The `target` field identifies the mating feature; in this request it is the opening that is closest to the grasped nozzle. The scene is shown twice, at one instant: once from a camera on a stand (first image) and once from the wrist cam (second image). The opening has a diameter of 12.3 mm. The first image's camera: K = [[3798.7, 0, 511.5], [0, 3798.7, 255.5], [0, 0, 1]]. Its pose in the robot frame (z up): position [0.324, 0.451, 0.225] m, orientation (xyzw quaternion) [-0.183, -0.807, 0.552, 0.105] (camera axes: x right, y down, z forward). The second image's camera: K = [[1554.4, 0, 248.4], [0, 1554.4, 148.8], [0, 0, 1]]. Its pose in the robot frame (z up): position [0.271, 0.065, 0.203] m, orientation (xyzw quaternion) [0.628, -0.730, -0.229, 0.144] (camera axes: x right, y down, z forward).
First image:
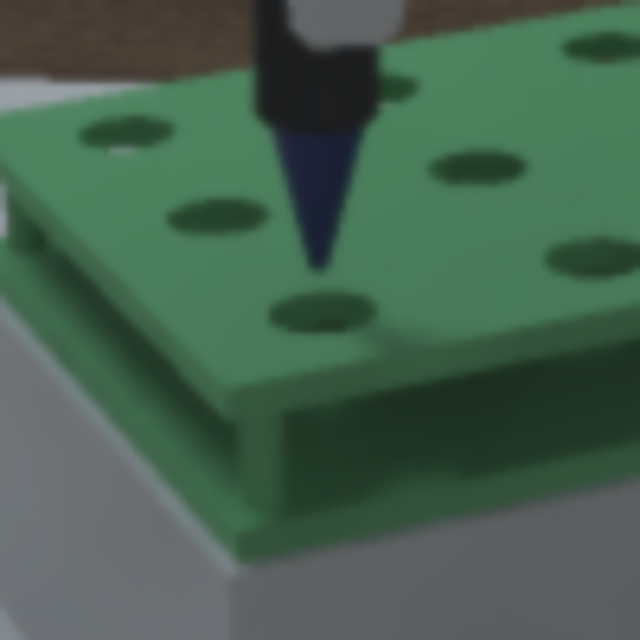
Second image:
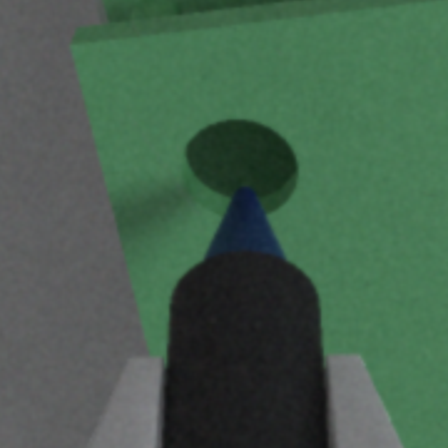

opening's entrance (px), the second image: (239, 170)
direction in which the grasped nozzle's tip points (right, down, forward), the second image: [0.00, -0.57, 0.82]
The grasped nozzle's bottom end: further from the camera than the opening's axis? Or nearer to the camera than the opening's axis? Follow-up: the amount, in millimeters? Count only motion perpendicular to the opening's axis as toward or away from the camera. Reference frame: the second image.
0 mm
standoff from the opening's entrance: 5 mm
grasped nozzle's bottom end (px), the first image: (318, 268)
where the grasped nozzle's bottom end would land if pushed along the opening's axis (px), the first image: (321, 309)
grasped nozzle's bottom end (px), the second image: (244, 195)
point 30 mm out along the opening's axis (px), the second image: (211, 351)
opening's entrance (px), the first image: (323, 312)
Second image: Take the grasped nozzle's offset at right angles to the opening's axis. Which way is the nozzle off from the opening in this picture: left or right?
right
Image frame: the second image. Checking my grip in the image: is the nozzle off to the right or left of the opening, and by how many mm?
Right, 1 mm
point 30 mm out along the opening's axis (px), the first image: (309, 52)
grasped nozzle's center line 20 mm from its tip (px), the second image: (245, 326)
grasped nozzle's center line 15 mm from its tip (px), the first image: (318, 135)
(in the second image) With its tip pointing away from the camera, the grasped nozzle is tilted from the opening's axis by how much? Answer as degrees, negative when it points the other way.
-3
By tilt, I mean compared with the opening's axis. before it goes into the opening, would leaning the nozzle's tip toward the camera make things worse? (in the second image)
yes
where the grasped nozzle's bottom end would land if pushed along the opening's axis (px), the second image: (248, 170)
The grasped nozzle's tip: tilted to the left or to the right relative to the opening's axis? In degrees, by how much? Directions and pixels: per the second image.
5 degrees left
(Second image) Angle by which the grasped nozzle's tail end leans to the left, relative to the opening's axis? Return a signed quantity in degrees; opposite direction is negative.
-5
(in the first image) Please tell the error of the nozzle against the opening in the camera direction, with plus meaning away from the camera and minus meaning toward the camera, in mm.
+1 mm
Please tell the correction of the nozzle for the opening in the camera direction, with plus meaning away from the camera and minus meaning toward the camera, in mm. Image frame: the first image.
-1 mm
